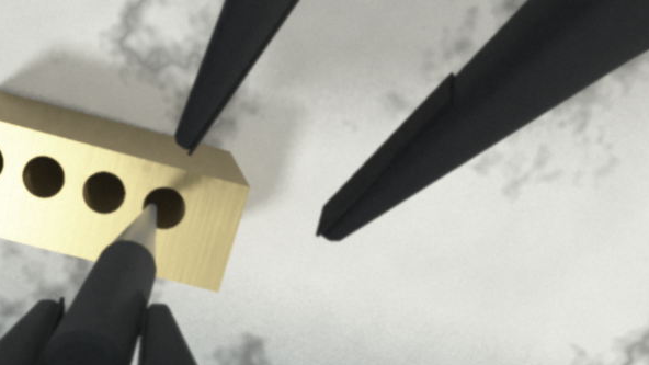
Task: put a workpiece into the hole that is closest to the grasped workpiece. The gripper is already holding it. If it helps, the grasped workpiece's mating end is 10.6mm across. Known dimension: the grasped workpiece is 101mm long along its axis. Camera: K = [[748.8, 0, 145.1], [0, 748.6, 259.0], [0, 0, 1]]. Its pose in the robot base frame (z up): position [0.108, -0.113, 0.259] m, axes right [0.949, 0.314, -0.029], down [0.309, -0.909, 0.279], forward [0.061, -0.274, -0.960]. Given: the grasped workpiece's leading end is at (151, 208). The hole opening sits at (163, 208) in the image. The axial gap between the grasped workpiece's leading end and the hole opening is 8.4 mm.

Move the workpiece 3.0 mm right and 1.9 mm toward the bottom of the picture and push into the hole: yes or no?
No. Tilt the workpiece's tail end 3.6 deg right, pivoting on its leading end. Then make that move, and slide it straight in.
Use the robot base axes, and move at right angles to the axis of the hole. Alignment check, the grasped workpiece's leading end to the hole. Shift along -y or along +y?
-y
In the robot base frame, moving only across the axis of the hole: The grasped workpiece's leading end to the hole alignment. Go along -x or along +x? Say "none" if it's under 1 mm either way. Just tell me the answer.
+x
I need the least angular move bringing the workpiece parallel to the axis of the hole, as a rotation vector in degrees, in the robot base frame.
[-1, 4, 0]
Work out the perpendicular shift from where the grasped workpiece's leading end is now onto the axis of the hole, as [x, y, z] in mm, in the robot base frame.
[3.4, -0.9, 0.0]
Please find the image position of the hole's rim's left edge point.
(142, 208)
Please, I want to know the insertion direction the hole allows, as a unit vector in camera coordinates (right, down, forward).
[0.03, -0.28, 0.96]
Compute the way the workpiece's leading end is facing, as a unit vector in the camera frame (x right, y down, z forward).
[0.09, -0.27, 0.96]
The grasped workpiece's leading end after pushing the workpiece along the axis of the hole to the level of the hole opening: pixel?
(152, 201)
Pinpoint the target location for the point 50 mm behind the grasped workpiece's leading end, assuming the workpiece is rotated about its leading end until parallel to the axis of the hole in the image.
(146, 264)
